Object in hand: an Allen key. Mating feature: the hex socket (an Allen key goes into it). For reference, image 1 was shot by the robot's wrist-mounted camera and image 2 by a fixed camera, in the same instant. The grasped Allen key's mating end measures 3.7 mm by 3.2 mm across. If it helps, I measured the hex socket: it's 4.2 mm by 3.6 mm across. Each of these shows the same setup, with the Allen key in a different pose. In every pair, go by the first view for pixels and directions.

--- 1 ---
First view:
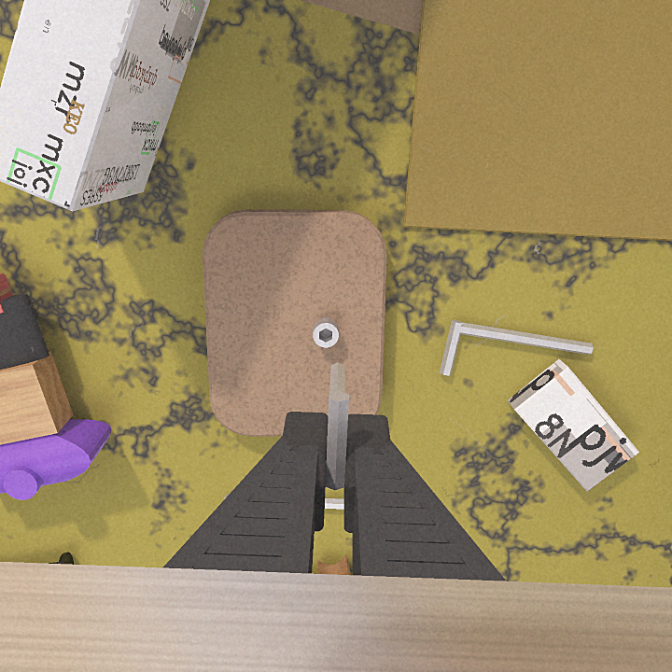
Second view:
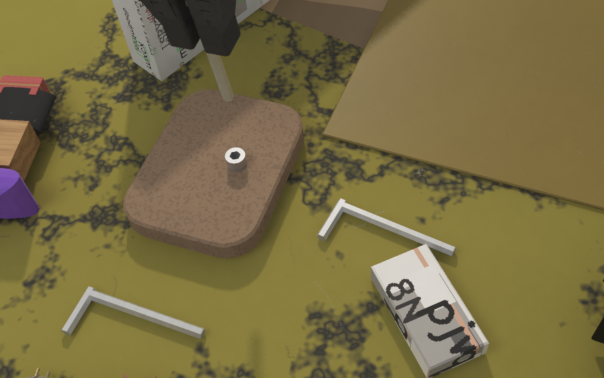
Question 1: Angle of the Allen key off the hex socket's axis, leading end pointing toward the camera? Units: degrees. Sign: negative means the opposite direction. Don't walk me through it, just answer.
5

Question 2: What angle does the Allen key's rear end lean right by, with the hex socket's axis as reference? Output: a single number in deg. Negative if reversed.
-3

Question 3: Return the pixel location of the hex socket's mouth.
[325, 335]

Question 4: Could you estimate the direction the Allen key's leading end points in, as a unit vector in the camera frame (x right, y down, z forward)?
[0.01, -0.38, 0.93]

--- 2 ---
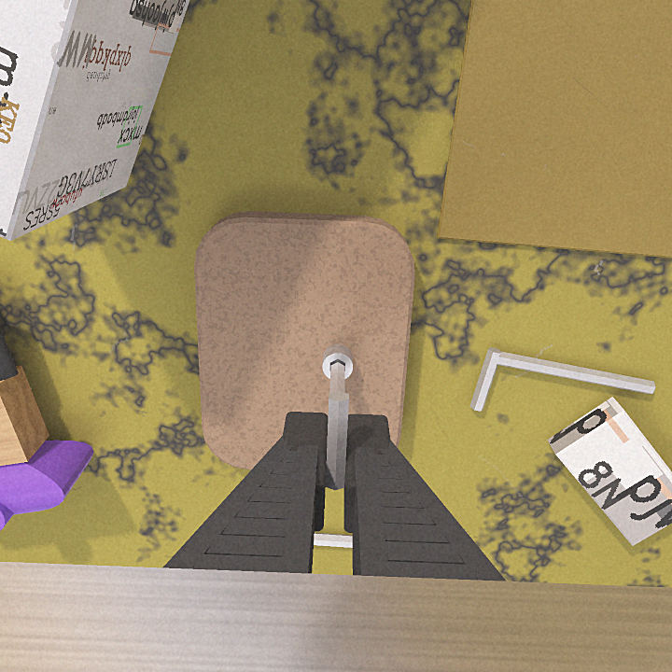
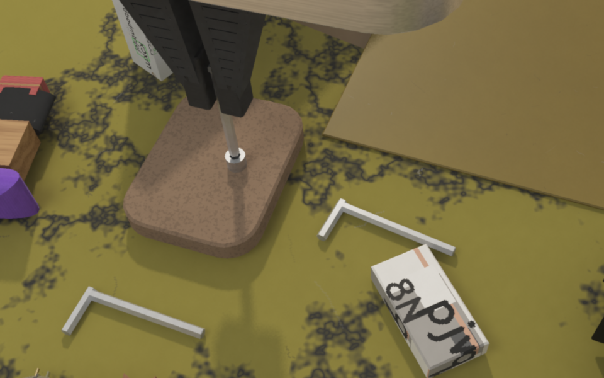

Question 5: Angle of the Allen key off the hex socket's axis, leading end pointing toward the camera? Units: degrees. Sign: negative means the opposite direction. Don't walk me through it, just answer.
0

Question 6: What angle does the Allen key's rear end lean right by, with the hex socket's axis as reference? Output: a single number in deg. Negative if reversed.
0

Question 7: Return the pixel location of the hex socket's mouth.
[337, 367]

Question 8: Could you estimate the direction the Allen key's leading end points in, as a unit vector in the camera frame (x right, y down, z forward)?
[0.01, -0.38, 0.93]

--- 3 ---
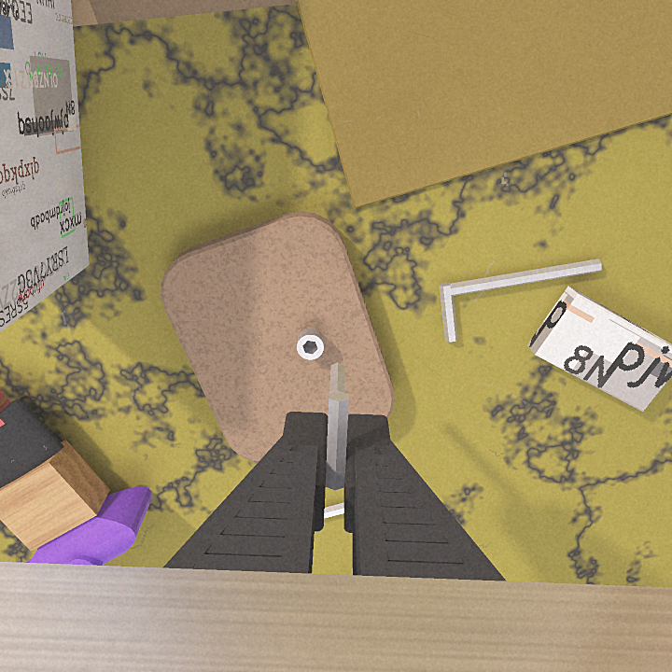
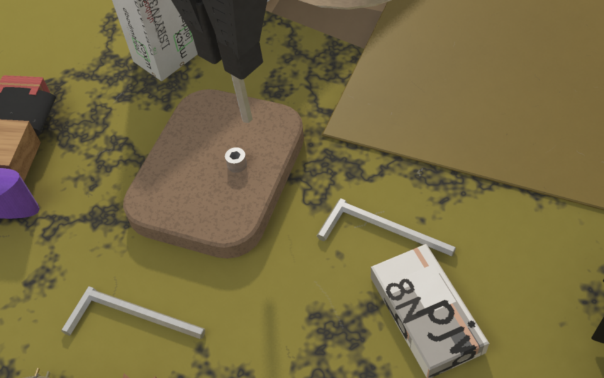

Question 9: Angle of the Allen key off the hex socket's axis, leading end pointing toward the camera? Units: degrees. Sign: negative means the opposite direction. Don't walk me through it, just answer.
1

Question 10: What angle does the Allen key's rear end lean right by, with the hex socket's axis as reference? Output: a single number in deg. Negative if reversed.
-2

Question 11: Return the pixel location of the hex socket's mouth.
[310, 347]

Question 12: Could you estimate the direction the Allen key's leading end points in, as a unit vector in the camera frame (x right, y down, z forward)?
[0.01, -0.38, 0.93]

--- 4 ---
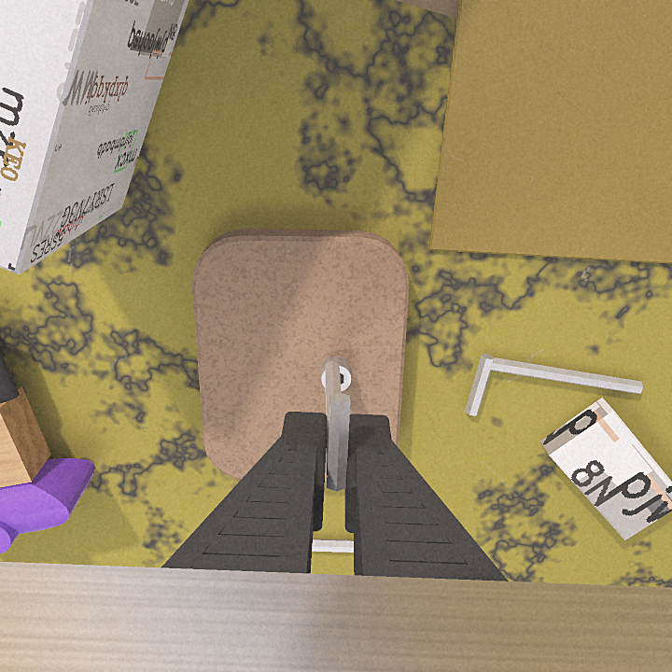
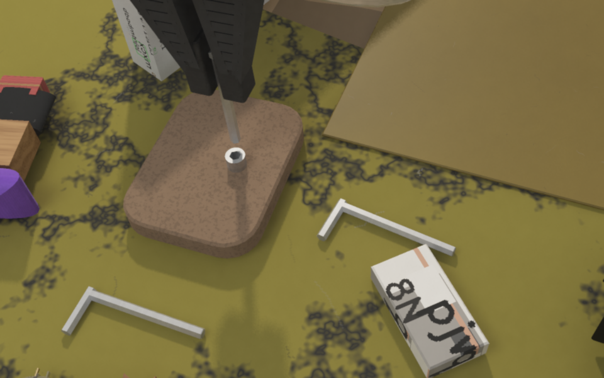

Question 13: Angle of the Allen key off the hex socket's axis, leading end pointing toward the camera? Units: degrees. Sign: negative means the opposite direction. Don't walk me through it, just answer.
0

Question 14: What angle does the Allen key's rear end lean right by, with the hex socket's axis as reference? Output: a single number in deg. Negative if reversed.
0

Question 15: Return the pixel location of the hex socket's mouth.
[336, 379]

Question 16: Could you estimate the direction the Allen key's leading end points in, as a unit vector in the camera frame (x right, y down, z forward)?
[-0.02, -0.39, 0.92]
